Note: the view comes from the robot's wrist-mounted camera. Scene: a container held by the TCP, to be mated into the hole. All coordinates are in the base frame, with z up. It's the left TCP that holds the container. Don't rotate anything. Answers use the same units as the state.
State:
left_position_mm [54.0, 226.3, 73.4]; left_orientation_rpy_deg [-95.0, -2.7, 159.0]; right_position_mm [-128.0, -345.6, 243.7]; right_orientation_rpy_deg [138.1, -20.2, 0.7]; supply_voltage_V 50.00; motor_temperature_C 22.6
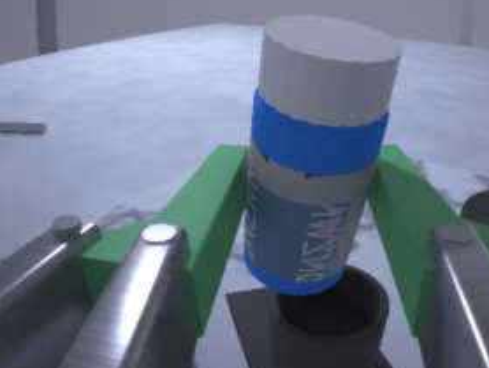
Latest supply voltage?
50.00 V
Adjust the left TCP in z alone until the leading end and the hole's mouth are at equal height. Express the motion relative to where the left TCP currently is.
[0.0, 0.0, -11.6]
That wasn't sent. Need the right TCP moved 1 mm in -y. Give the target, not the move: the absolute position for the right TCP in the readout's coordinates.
[-128.0, -346.6, 243.7]
